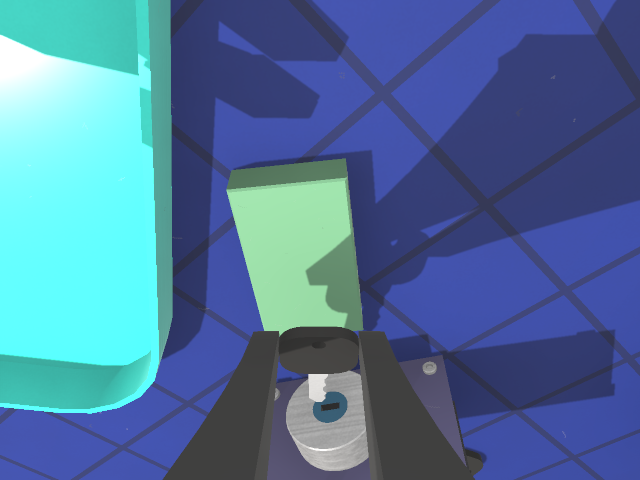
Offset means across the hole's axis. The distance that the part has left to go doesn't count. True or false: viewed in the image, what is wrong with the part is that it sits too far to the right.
False

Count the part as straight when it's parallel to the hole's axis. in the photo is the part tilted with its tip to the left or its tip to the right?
left

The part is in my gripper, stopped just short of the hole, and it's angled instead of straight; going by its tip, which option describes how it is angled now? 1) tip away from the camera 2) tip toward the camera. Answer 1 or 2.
1
